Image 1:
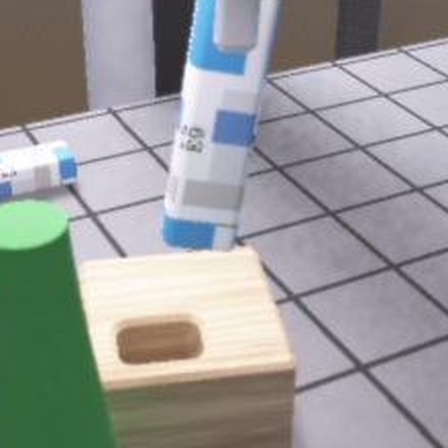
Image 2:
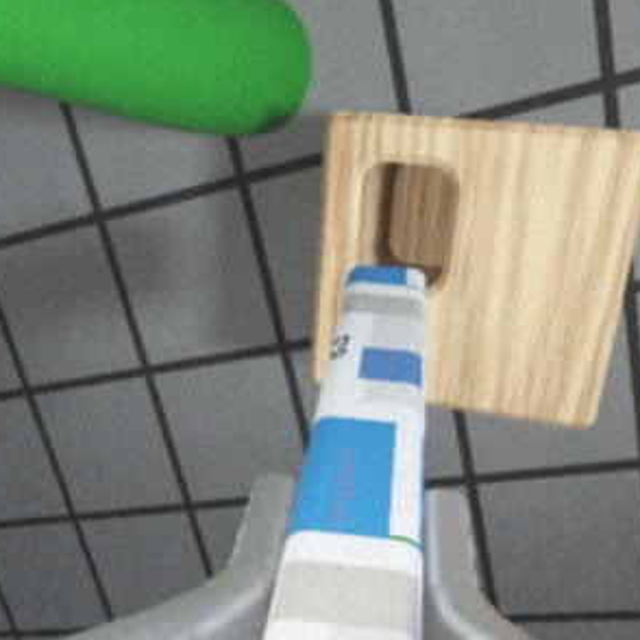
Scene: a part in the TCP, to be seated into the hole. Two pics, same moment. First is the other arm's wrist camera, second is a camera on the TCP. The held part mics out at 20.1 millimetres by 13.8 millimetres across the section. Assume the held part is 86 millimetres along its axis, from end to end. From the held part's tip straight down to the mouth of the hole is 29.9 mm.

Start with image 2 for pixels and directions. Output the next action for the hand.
Tilt the part's back end 10.0° to the left and 12.8° toward the top of the picture, pivoting on its tip. Shift the part 3.4 mm to the left and 12.5 mm toward the top of the picture. Then guide it straight in.
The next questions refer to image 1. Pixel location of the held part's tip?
[196, 242]
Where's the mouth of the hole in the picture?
[159, 338]
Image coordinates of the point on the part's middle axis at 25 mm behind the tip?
[211, 158]
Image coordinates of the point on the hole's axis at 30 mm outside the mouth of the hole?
[155, 253]
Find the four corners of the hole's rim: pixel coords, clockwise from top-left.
[113, 323], [197, 314], [207, 353], [118, 363]
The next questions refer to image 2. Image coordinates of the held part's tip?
[383, 318]
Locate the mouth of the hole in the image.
[400, 228]
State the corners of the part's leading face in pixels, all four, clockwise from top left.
[353, 267], [421, 273], [410, 365], [347, 359]
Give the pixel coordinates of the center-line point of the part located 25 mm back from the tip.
[374, 387]
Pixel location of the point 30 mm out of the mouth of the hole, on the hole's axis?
[366, 246]
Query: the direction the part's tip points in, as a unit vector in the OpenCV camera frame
[0.11, -0.58, 0.81]
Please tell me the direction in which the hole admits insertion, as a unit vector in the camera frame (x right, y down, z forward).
[0.29, -0.37, 0.88]
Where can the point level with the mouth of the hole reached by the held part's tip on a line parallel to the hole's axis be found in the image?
[414, 289]
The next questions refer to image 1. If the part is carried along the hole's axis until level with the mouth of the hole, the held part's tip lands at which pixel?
[197, 325]
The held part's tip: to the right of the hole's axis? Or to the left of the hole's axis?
right
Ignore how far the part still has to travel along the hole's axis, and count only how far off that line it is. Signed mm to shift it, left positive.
11.7 mm
